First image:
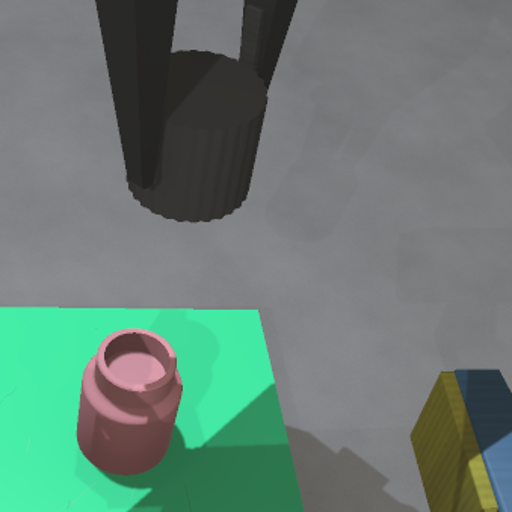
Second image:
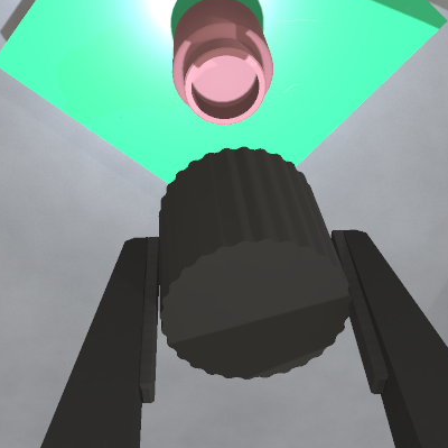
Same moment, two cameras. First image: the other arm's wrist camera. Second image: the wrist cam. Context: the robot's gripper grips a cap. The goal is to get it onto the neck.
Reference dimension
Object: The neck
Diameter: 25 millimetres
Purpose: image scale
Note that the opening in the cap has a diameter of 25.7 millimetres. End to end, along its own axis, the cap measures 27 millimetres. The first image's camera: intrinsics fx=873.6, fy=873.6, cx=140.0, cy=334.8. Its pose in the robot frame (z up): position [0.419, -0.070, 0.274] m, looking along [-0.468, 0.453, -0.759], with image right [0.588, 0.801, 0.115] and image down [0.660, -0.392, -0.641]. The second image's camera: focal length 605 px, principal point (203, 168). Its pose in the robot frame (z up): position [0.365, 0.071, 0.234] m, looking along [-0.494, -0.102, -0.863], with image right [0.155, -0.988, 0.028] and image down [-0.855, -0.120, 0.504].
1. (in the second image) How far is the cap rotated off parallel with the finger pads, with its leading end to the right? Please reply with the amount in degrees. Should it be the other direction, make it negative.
-2.3
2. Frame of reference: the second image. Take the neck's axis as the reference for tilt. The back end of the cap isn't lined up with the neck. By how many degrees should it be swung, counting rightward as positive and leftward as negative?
-2.0°
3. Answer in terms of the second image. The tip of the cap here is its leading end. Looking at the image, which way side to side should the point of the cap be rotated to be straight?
Right
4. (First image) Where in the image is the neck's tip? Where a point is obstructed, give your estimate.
(137, 357)
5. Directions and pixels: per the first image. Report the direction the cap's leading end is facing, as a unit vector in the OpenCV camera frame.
[-0.07, 0.64, 0.77]
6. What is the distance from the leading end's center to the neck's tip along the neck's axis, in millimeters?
72.3 mm
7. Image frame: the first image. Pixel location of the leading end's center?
(187, 180)
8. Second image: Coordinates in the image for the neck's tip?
(225, 88)
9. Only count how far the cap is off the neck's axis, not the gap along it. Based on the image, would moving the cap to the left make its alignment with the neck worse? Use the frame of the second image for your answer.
Yes
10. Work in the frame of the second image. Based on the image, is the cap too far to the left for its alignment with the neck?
Yes
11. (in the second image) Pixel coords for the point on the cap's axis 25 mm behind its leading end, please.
(254, 307)
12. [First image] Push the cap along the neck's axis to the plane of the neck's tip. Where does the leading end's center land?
(151, 362)
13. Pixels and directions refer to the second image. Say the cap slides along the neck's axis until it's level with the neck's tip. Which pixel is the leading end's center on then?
(218, 75)
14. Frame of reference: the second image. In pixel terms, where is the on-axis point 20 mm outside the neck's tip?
(229, 116)
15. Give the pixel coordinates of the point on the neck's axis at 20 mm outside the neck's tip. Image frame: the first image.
(144, 315)
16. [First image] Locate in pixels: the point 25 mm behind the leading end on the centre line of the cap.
(199, 94)
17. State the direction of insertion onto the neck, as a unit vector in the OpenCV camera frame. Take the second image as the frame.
[-0.03, -0.50, 0.86]
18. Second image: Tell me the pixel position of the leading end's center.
(236, 214)
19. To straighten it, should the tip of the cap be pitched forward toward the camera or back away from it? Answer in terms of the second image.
The tip should be pitched back away from the camera.
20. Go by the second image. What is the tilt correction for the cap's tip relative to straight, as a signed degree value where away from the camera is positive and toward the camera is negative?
+2.1°
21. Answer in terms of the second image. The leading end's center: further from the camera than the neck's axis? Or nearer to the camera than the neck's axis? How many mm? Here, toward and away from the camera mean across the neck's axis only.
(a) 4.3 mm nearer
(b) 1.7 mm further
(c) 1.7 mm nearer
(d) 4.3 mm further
a
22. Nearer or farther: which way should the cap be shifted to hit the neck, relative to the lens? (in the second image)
Farther
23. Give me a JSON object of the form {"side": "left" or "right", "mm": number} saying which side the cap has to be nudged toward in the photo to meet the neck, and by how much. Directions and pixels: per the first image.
{"side": "left", "mm": 4.5}
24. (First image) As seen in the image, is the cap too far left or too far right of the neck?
Too far right
